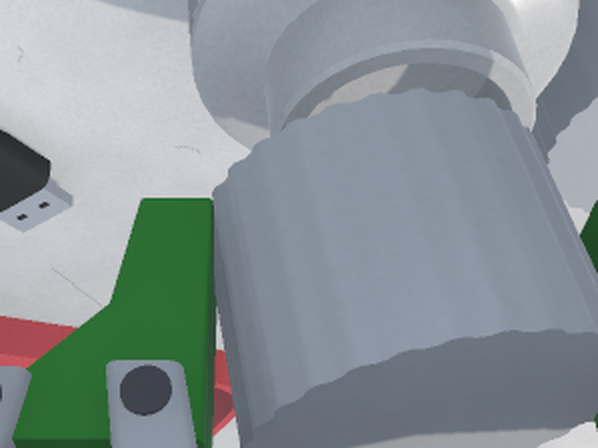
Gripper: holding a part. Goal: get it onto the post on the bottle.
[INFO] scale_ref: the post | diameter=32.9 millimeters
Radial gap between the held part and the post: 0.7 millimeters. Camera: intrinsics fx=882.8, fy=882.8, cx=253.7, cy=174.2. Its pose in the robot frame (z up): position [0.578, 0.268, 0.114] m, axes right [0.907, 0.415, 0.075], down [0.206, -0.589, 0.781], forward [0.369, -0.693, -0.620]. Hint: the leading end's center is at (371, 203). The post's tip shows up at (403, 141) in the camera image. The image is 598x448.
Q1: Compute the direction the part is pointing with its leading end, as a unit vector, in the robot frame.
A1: [-0.10, -0.01, -0.99]
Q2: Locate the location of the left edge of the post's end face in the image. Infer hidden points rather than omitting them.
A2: (280, 167)
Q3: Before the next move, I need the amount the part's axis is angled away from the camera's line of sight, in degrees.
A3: 58
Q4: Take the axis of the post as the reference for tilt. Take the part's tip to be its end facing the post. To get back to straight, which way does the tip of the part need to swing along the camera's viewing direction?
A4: Away from the camera
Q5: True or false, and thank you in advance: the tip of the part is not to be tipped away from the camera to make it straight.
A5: False
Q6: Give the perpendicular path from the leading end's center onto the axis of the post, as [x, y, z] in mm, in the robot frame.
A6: [5.1, 2.3, 0.0]
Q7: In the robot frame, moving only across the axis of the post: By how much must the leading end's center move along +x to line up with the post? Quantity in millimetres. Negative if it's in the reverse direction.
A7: 5
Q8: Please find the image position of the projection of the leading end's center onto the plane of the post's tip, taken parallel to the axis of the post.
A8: (359, 143)
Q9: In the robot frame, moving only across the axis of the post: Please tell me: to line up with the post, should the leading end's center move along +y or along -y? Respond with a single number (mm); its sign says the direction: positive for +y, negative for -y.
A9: 2
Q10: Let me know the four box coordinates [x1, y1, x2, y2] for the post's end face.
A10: [277, 48, 532, 215]
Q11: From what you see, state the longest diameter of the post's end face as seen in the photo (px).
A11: 258
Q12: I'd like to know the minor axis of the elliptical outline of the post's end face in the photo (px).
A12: 161
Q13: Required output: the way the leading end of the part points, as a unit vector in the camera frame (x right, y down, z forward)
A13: [-0.17, -0.79, 0.59]
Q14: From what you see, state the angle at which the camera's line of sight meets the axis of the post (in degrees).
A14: 51
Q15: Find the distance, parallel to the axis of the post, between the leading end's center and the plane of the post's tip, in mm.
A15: 9 mm
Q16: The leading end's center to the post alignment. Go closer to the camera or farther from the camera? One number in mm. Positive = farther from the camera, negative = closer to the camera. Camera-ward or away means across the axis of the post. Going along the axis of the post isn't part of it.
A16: 1
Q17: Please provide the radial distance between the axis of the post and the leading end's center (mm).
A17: 6
